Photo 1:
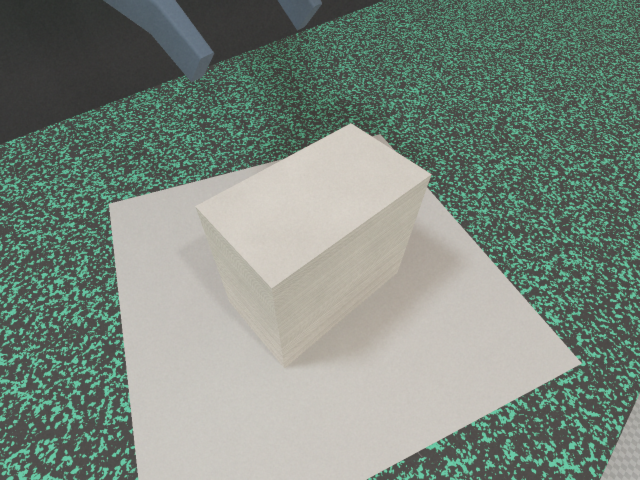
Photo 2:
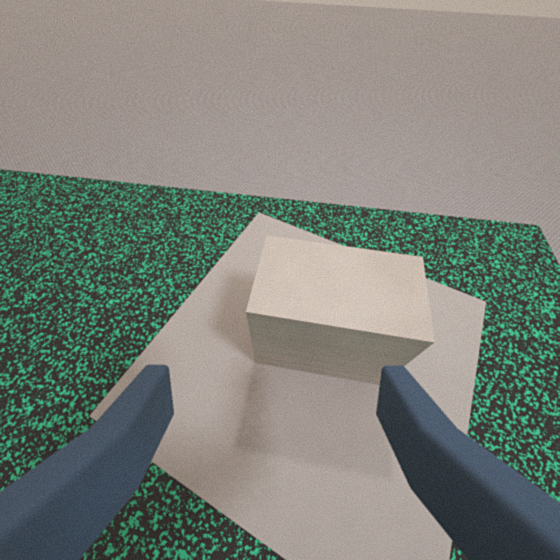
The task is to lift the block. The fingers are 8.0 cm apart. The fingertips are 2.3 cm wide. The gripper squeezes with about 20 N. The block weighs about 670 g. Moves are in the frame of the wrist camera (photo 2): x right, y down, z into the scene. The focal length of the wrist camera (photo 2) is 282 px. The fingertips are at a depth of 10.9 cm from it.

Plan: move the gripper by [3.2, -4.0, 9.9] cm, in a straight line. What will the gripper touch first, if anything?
The block
